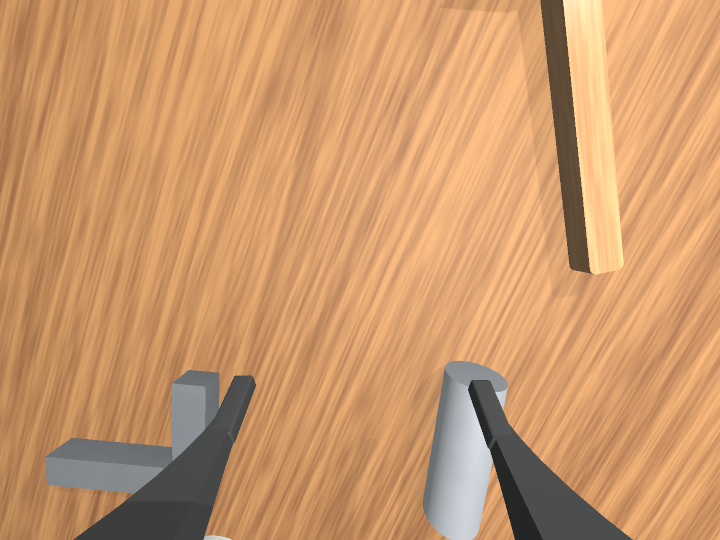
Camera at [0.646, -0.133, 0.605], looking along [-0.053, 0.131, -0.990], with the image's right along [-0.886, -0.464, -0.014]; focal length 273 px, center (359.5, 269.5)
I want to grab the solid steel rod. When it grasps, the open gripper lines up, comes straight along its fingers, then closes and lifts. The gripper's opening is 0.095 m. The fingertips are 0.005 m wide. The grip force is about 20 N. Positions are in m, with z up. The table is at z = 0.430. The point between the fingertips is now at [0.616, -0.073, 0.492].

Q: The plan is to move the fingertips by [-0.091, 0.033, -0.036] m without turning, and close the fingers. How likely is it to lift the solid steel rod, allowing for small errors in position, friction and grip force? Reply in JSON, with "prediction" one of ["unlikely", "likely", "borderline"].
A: {"prediction": "borderline"}

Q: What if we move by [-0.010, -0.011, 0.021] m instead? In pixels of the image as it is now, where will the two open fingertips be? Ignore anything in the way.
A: [270, 399] and [530, 405]

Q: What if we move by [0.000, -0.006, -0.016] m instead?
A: [272, 354] and [462, 357]
